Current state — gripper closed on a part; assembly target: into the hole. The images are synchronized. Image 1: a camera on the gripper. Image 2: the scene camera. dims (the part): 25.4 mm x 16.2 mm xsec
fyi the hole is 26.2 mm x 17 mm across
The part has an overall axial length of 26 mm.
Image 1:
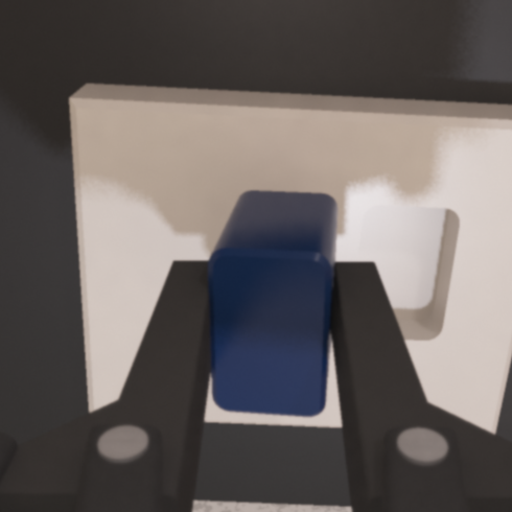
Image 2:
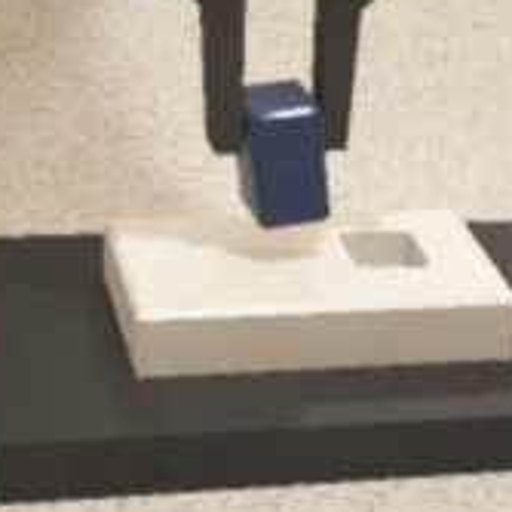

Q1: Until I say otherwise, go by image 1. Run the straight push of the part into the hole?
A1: No. Swing the part's tail end 6.0 degrees right, pivoting on its leading end. Turn it 2.5 degrees clockwise, as seen from its tail end. Move the part 19.2 mm right and 10.9 mm to the far side. Then slide it straight in.
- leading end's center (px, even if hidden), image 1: x=286, y=263
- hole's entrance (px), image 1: x=403, y=275
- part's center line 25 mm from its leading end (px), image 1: x=269, y=335
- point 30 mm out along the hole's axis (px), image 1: x=436, y=362
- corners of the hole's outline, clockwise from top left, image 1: x=363, y=204, x=462, y=208, x=440, y=341, x=349, y=337
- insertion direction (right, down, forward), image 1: [0.00, -0.42, 0.91]
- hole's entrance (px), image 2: x=384, y=249
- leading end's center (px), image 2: x=285, y=209
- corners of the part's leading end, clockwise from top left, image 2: x=242, y=197, x=306, y=188, x=329, y=220, x=263, y=230
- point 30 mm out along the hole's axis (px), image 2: x=388, y=120
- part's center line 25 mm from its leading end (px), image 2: x=275, y=101
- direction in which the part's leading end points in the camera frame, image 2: [0.02, 0.94, 0.35]
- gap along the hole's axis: 8.6 mm
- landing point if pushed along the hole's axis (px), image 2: x=284, y=245
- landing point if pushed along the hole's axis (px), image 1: x=285, y=243

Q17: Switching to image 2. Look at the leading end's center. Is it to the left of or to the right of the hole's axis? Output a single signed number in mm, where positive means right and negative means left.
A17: -22.0

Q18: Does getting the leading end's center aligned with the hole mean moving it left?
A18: no
